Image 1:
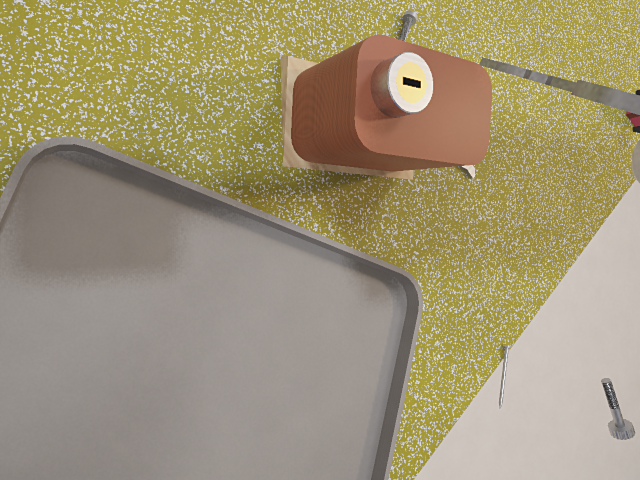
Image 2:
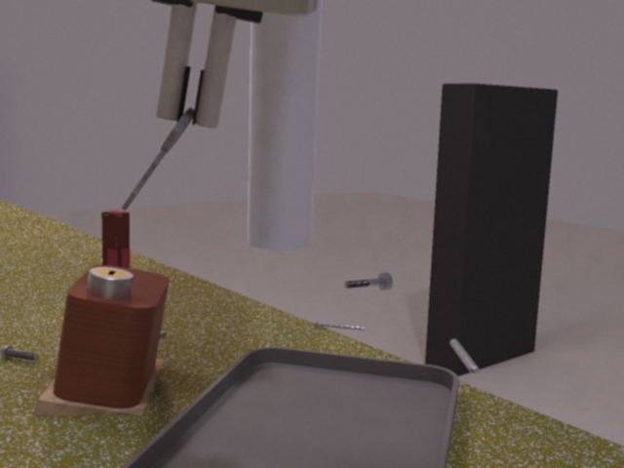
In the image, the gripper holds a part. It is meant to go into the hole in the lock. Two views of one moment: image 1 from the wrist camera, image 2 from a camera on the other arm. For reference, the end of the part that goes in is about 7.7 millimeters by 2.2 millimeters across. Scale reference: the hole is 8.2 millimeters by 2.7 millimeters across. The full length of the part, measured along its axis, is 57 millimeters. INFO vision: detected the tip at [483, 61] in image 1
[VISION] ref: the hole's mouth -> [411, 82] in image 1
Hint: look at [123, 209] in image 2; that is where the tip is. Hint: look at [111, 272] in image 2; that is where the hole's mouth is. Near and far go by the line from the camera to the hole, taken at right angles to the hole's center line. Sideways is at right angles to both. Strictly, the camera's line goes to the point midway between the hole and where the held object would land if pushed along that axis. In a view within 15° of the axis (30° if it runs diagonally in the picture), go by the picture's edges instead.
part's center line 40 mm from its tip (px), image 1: [611, 98]
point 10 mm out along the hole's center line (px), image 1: [432, 75]
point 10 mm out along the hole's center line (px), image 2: [114, 252]
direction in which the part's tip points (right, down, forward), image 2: [-0.59, 0.80, 0.11]
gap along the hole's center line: 31.3 mm
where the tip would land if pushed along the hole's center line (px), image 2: [113, 273]
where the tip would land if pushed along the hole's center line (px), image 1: [409, 85]
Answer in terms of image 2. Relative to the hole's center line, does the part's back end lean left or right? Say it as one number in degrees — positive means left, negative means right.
-25
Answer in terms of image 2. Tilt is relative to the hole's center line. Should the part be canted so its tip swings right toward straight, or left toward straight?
Right
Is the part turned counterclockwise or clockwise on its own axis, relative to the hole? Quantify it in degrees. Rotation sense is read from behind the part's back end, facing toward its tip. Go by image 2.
0°
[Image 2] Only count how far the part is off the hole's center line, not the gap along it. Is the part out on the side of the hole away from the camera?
No
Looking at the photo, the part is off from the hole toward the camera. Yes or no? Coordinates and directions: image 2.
Yes
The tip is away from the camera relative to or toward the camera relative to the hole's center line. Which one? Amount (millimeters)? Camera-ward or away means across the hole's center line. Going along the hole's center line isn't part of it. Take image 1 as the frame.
toward, 1.1 mm
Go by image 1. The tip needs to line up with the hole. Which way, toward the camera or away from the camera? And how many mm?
away, 1.1 mm
